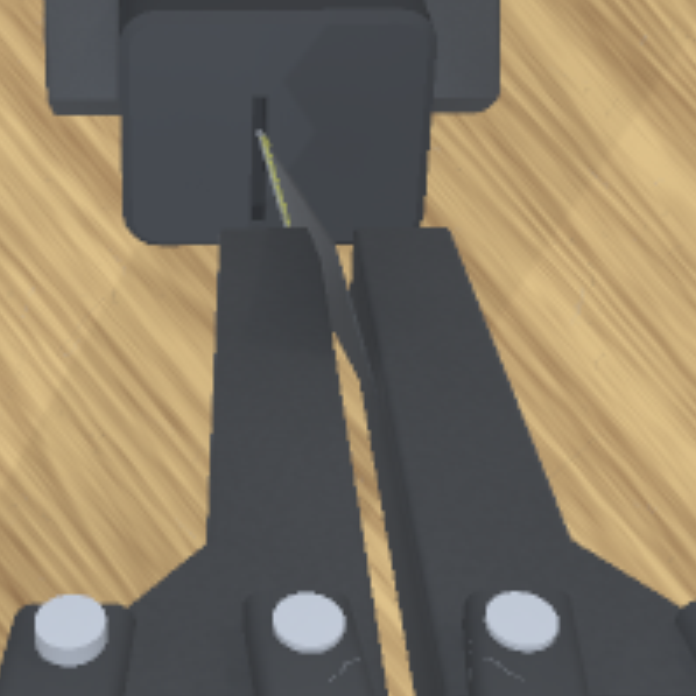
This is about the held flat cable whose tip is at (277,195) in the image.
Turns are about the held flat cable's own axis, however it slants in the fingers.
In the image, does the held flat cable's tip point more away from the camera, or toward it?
away

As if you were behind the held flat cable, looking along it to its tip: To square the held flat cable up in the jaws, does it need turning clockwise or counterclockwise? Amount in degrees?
clockwise, 16°
